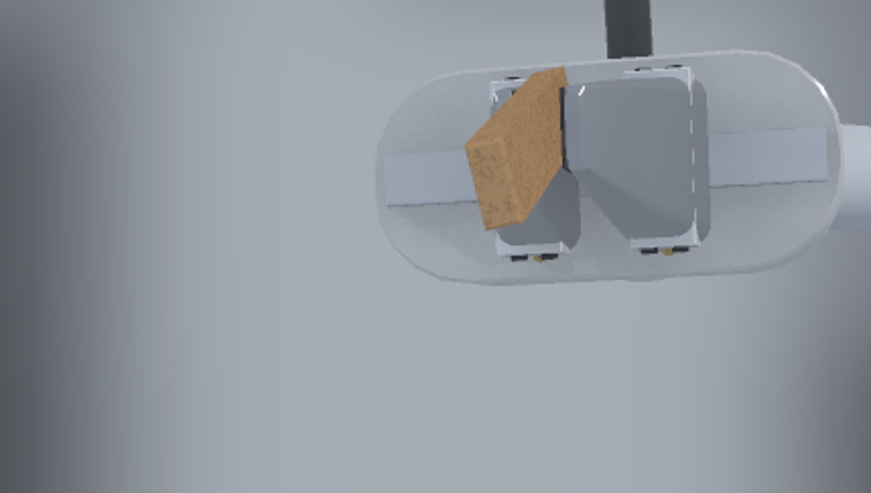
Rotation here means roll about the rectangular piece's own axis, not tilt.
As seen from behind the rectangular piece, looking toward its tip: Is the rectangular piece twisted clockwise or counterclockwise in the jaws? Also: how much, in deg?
9° clockwise
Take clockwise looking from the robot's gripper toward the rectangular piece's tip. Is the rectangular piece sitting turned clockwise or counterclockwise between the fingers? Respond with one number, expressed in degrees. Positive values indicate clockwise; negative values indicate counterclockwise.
9
